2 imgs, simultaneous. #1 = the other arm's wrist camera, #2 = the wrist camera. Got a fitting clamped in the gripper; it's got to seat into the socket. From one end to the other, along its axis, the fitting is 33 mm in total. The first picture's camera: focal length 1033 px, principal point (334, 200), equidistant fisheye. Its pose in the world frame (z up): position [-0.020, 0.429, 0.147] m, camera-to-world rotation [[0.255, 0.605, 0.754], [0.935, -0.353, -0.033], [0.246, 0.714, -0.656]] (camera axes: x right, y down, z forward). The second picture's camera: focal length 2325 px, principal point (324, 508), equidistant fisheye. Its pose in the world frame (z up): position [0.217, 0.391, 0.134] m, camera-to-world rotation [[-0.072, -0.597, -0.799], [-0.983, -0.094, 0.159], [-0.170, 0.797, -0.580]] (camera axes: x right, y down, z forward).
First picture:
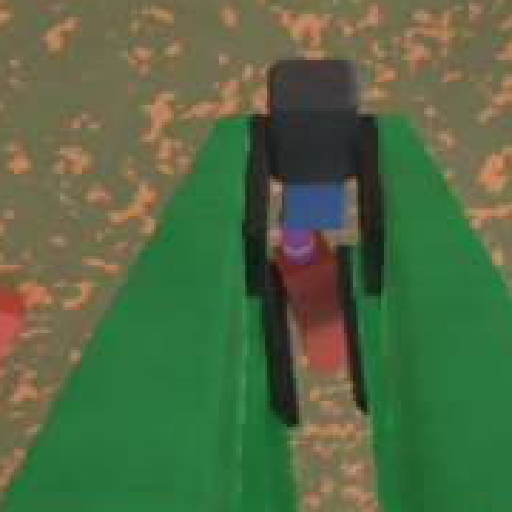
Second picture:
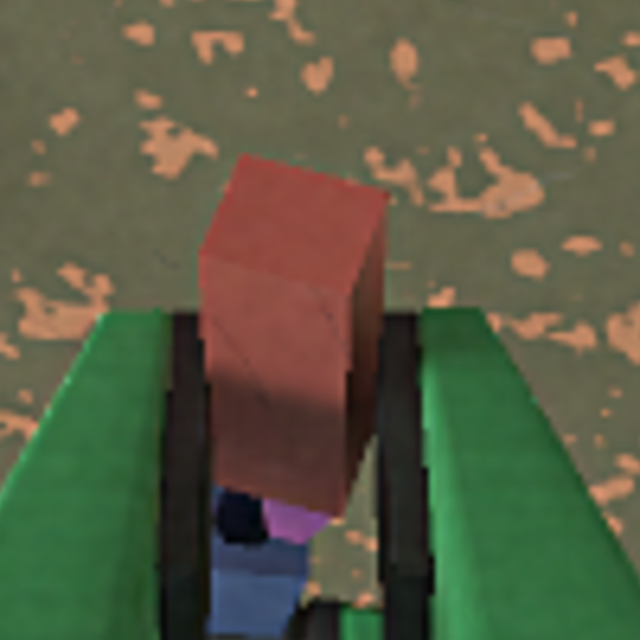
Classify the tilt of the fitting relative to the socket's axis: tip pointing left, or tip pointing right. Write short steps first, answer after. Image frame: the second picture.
Tip at (295, 516)
30 mm back along its center line: (294, 253)
If it were straight, that would be at (402, 263)
The difference has a component of 104.0 px left
At about 18.33 px/mm, that's 104.0 / 18.33 = 5.7 mm
Its tail end leans asin(5.7 / 30) = 11° that way, so its tip points right
So: right
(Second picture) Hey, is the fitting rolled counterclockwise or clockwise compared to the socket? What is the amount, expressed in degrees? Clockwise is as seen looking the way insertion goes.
18° clockwise
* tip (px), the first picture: (290, 214)
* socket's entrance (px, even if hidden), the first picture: (312, 211)
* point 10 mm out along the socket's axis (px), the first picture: (313, 259)
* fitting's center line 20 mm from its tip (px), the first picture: (317, 303)
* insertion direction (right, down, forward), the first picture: [0.01, -0.75, -0.67]
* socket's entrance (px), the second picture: (244, 516)
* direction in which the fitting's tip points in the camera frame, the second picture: [-0.01, 0.48, 0.88]
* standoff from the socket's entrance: 0.5 mm
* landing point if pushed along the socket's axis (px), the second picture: (293, 520)
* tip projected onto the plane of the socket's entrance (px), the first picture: (290, 211)
